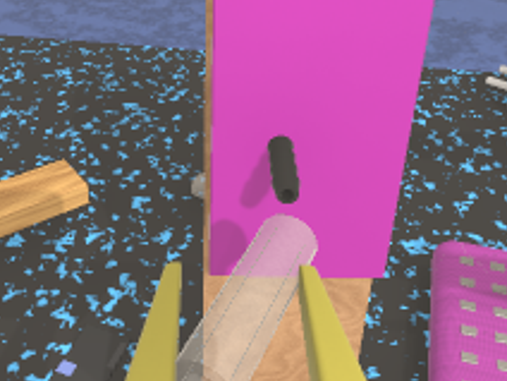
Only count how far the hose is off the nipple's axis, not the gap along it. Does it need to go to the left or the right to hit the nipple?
right
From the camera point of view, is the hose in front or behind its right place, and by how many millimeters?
Behind, 2.4 mm
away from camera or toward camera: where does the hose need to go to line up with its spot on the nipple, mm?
toward camera, 2.4 mm
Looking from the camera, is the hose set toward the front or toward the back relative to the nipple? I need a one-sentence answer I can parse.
It is set toward the back.
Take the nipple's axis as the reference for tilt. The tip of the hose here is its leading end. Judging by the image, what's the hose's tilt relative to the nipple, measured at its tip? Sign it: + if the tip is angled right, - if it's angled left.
24.7°
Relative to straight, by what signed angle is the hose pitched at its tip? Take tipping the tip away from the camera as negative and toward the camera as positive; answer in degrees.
-5.3°
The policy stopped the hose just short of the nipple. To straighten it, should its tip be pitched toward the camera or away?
Its tip should be pitched toward the camera.
